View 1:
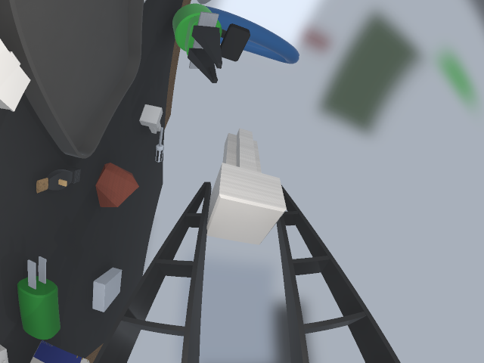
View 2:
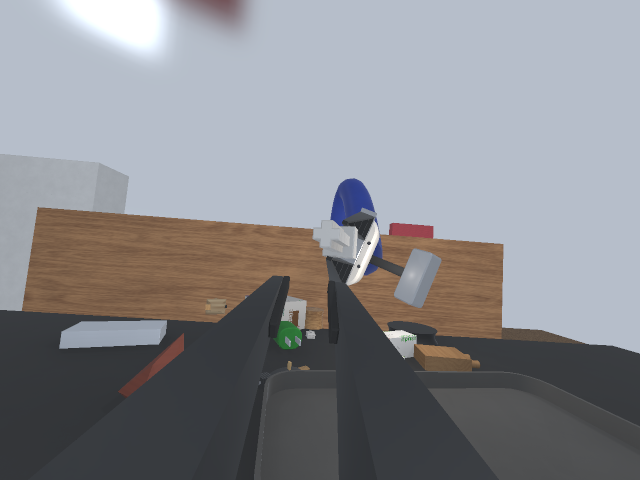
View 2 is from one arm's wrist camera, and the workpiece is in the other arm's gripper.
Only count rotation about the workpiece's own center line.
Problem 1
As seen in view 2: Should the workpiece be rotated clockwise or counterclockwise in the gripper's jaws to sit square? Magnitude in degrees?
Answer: 20° clockwise
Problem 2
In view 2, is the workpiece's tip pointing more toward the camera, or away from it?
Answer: toward
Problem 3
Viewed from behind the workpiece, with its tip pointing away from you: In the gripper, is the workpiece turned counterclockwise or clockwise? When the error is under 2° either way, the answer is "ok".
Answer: clockwise
